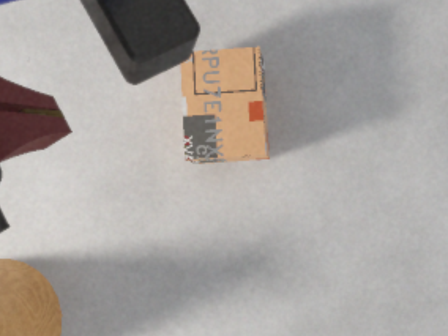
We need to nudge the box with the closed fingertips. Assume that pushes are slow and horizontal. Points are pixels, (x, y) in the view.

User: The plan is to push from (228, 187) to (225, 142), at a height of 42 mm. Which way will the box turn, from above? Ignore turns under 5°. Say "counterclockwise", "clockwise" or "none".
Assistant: none
